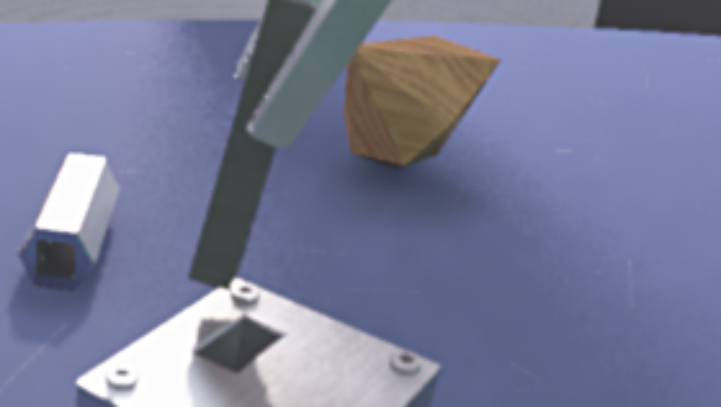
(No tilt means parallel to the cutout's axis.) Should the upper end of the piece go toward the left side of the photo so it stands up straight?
Yes

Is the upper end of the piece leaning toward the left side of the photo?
No

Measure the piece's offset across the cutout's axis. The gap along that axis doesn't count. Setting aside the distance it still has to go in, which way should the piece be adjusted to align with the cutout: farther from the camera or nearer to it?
Nearer

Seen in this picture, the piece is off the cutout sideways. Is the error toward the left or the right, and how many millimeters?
Toward the left, 7 mm

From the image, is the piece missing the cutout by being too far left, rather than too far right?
Yes

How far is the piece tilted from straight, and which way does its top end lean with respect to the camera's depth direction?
12.0 degrees, top end away from the camera
